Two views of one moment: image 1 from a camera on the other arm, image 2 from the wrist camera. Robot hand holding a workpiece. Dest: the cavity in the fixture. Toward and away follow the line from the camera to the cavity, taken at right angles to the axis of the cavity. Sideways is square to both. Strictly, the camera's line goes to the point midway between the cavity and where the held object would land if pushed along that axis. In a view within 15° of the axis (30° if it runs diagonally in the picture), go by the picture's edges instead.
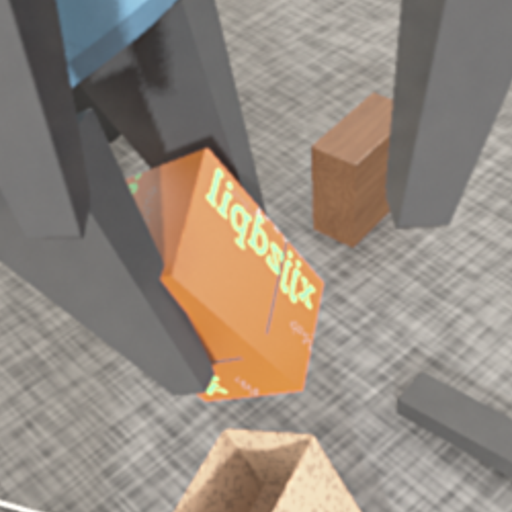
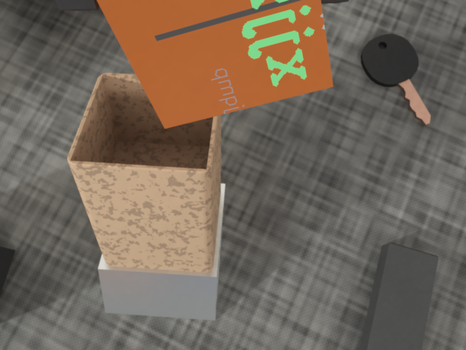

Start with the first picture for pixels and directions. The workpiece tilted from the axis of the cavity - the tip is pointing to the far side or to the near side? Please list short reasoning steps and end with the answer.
If it were straight, the workpiece would be seen about 58° from end-on
It's seen about 48° from end-on
Its back end leans 58 - 48 = 10° to the near side, so its tip points to the far side
So: far side
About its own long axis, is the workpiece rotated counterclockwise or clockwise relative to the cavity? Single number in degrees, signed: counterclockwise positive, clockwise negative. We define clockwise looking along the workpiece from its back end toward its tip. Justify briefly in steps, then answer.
Across its tip, its midline runs from (252, 396) to (275, 293)
Matched to the cavity, that would run from (246, 397) to (280, 293)
So it's rolled about 7° counterclockwise
So: 7
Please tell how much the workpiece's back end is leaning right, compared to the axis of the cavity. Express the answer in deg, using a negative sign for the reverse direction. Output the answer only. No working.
-13
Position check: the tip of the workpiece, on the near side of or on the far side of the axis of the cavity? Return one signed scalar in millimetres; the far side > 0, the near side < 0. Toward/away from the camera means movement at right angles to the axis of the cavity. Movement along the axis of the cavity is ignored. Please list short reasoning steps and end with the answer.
The first picture: tip at (264, 344), cavity at (241, 478)
The second picture: tip at (240, 58), cavity at (150, 117)
Let g be the gap along the axis, d the offset away from the first picture's camera, and s the offset to the right in the first picture
s ≈ 31.1 mm
In the first picture it looks 28.9 mm out along the axis: 0.77 g + 0.64 d - 0.05 s = 28.9
In the second picture it looks 23.2 mm across the axis (right is positive): 0.8 d + 0.59 s = 23.2
Solving: g = 34.5 mm, d = 6.1 mm
So: 6.1
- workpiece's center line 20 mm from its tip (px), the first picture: (226, 309)
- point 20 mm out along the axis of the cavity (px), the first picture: (212, 440)
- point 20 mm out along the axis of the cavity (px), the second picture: (142, 65)
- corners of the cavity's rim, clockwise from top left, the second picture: (102, 74), (217, 81), (206, 169), (70, 160)
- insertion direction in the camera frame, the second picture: [-0.02, 0.64, 0.77]
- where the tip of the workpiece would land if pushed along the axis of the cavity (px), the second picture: (236, 156)
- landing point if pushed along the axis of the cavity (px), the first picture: (309, 418)
